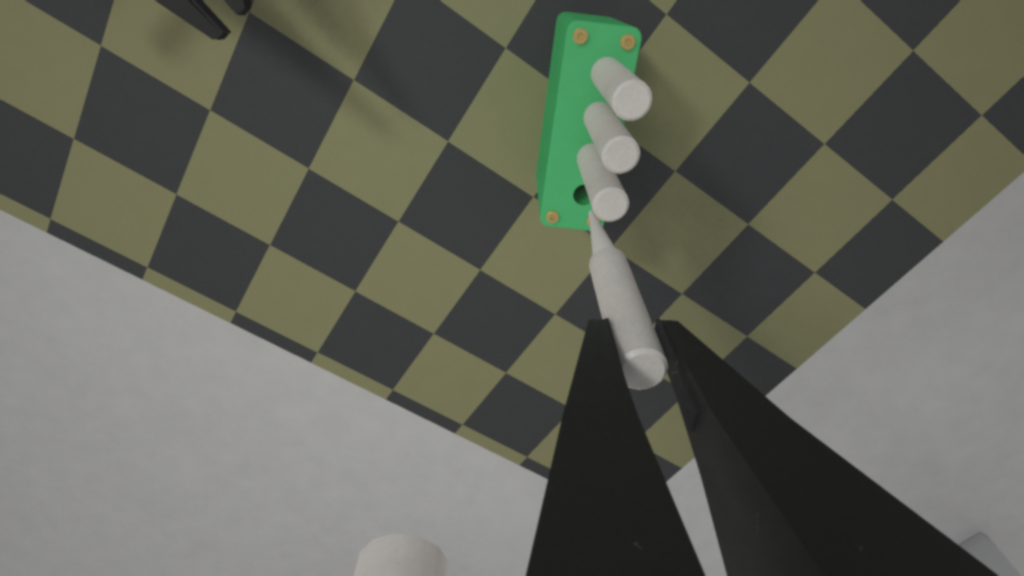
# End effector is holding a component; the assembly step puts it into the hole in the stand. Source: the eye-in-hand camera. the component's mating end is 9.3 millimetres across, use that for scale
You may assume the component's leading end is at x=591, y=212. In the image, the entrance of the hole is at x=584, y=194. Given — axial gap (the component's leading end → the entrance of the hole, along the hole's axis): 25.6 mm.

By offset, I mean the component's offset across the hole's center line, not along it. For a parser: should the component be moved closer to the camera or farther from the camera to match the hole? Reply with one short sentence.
It should be moved farther from the camera.

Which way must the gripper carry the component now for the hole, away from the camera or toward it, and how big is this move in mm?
Away from the camera, 2 mm.

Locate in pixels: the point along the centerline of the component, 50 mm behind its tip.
x=609, y=268

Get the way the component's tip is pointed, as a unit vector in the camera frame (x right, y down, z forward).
[0.01, -0.48, 0.88]

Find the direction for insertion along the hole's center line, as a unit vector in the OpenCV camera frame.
[0.01, -0.48, 0.88]

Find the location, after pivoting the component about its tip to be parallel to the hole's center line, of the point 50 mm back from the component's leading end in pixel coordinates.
x=608, y=268
